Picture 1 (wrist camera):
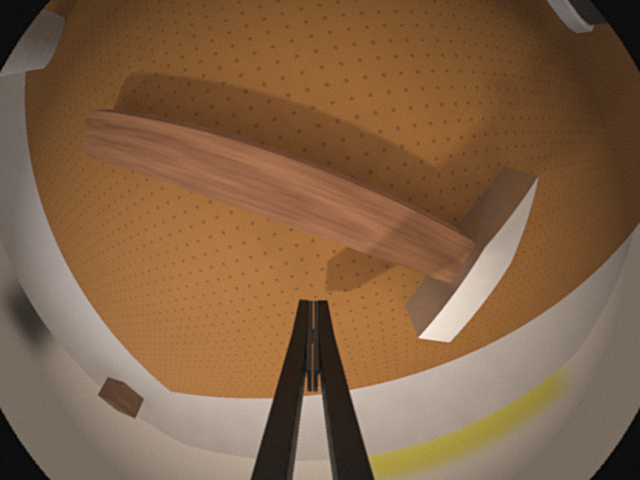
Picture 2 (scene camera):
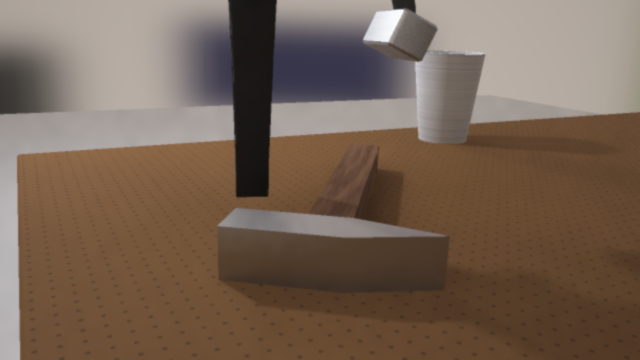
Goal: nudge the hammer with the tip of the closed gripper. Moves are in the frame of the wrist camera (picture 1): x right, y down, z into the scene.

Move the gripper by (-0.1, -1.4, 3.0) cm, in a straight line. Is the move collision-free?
No.

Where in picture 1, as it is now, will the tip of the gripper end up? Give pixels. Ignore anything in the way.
(313, 279)

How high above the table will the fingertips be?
-1.5 cm

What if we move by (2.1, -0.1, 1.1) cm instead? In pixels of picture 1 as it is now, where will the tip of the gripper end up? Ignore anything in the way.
(349, 305)

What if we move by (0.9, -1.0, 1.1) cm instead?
(329, 290)
